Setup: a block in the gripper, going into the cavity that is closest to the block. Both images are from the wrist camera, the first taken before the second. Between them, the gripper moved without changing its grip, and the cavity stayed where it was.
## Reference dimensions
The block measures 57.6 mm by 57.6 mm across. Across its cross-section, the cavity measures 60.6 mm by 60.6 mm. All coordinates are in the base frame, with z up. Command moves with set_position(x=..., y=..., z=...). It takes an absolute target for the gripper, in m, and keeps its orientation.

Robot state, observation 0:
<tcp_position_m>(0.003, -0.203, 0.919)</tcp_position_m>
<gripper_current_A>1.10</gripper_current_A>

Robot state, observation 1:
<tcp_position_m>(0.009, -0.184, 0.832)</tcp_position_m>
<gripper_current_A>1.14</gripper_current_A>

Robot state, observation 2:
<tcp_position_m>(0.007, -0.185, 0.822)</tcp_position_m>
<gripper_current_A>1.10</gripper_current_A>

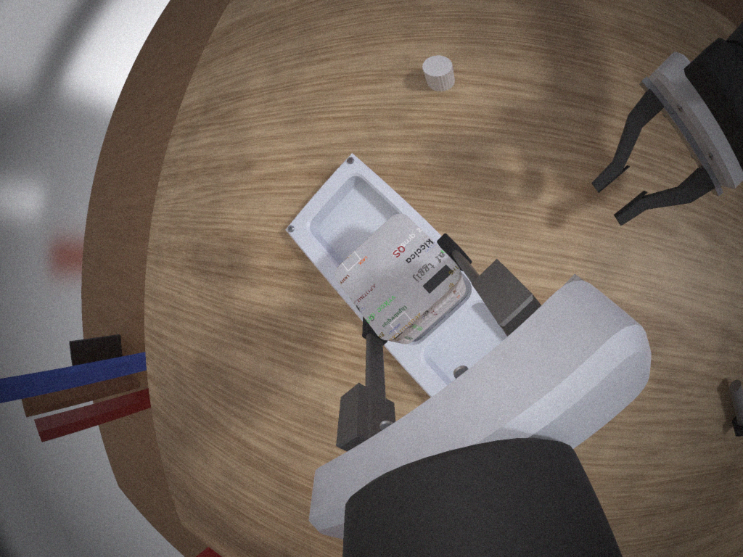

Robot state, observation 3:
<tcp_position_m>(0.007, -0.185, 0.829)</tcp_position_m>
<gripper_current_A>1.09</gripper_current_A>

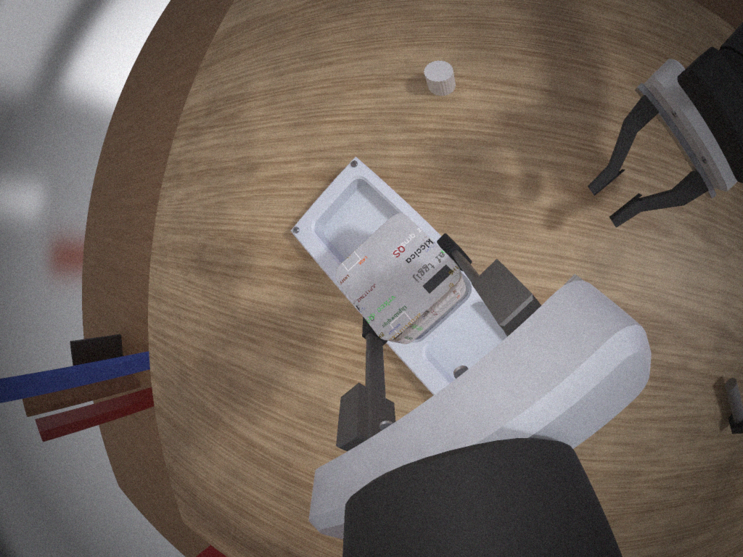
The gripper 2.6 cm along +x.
set_position(x=0.033, y=-0.185, z=0.829)
